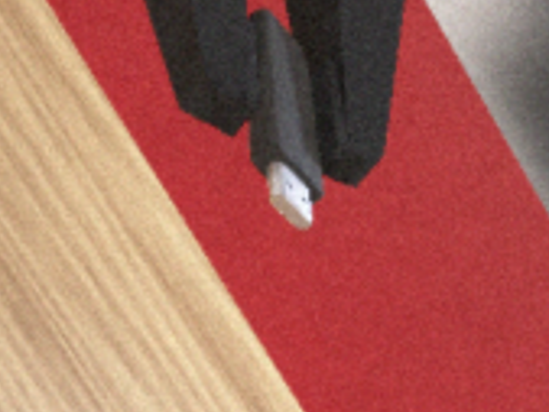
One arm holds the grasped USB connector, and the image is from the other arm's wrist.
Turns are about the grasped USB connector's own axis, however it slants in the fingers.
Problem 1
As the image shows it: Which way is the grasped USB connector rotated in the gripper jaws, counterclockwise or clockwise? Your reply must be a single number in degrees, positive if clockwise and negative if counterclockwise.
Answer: 23
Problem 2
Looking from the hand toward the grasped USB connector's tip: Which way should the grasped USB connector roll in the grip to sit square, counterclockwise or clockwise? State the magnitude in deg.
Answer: Clockwise, 23°
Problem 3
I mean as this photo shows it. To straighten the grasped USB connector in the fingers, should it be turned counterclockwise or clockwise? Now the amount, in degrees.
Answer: Counterclockwise, 23°
